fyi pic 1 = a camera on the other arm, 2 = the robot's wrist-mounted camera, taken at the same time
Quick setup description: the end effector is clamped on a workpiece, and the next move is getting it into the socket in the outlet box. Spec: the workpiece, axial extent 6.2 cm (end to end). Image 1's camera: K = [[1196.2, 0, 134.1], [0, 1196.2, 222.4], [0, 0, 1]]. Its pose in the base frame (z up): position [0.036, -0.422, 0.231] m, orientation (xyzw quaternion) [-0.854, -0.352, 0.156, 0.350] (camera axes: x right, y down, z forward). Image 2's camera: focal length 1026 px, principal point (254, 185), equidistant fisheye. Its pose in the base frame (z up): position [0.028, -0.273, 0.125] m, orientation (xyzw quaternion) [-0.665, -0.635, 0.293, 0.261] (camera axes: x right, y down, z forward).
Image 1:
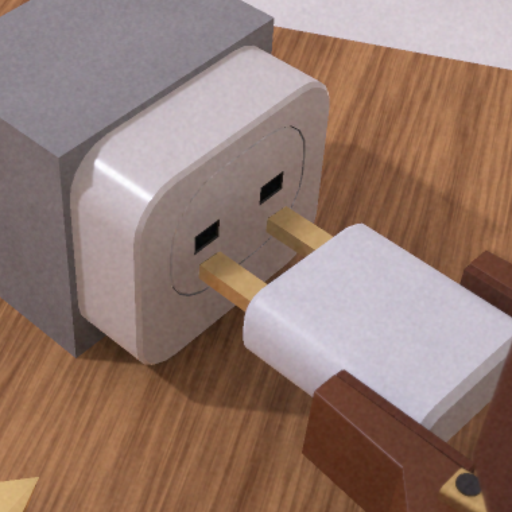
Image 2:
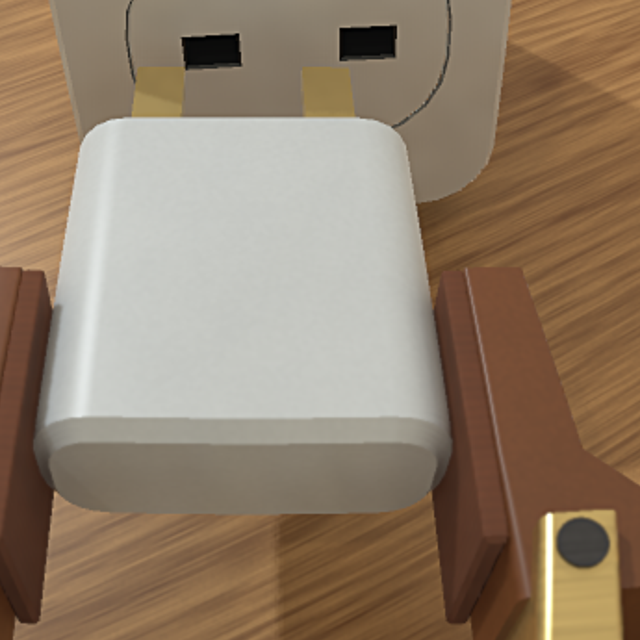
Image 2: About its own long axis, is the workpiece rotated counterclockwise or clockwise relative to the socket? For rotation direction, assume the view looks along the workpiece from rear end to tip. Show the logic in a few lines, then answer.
Across its tip, its midline runs from (139, 76) to (347, 76)
Matched to the socket, that would run from (139, 81) to (347, 71)
So it's rolled about 4° clockwise
So: Clockwise
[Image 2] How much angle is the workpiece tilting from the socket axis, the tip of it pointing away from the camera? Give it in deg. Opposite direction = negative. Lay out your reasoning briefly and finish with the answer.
If it were straight, the workpiece would be seen about 38° from end-on
It's seen about 38° from end-on
Its rear end leans 38 - 38 = 0°
So: 0
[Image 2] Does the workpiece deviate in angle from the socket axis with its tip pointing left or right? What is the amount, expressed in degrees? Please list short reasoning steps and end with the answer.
Tip at (243, 76)
50 mm back along its center line: (242, 382)
If it were straight, that would be at (250, 381)
The difference has a component of 7.6 px left
At about 9.9 px/mm, that's 7.6 / 9.9 = 0.8 mm
Its rear end leans asin(0.8 / 50) = 1° that way, so its tip points right
So: 1° right
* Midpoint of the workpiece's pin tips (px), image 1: (241, 240)
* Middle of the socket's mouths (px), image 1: (239, 212)
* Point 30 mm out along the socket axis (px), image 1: (344, 280)
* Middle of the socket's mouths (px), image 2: (289, 47)
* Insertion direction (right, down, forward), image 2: [-0.02, -0.69, 0.72]
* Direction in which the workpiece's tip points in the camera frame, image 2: [-0.01, -0.69, 0.72]
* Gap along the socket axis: 6.5 mm
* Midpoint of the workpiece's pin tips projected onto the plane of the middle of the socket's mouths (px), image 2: (242, 48)
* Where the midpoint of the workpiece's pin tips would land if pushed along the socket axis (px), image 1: (220, 225)
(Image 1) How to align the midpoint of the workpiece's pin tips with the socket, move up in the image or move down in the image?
Up
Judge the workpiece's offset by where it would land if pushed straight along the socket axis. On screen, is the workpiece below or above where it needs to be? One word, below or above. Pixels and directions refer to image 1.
below
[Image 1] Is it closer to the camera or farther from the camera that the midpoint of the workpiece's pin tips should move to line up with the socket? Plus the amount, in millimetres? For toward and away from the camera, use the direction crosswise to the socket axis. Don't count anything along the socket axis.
4.3 mm farther
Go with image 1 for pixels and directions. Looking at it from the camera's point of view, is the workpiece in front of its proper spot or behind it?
front
